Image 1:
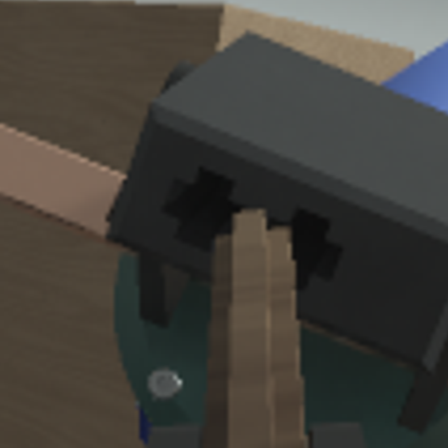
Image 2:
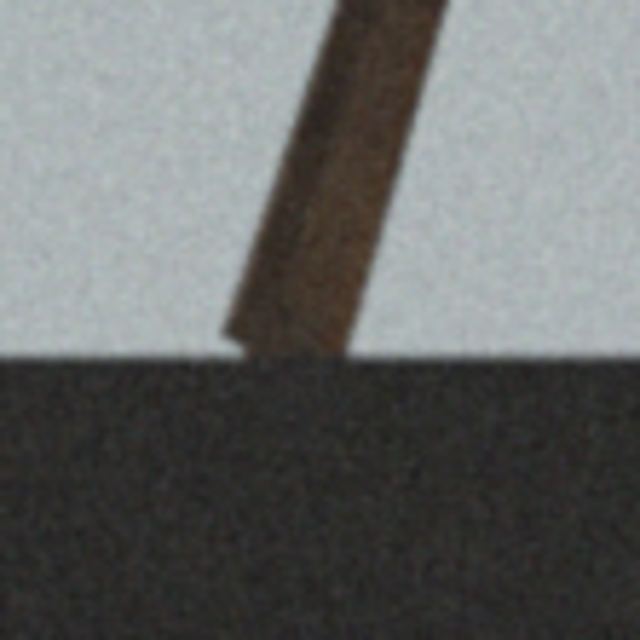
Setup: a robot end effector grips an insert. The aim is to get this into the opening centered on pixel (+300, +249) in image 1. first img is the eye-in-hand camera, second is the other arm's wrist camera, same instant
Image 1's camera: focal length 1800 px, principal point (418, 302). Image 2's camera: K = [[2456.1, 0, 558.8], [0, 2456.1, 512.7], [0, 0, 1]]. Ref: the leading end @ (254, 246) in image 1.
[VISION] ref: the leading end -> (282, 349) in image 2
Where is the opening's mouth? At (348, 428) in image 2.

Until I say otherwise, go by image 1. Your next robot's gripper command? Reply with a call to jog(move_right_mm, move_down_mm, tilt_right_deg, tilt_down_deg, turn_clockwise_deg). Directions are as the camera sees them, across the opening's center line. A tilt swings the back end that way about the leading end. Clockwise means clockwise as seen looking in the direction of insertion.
jog(3.4, 2.3, -12, -2, 27)
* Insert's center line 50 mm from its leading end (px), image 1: (255, 440)
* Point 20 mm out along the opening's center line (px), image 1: (263, 304)
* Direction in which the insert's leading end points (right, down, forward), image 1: [-0.09, -0.33, 0.94]
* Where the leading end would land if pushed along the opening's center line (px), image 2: (281, 439)
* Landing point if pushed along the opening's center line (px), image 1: (268, 227)
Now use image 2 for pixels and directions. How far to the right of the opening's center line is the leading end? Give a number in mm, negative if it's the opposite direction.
-4.0
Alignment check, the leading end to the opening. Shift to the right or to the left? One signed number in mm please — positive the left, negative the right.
-4.0
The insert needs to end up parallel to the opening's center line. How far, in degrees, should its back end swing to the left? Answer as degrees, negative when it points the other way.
12
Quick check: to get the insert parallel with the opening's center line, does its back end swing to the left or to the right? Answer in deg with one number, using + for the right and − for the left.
-12
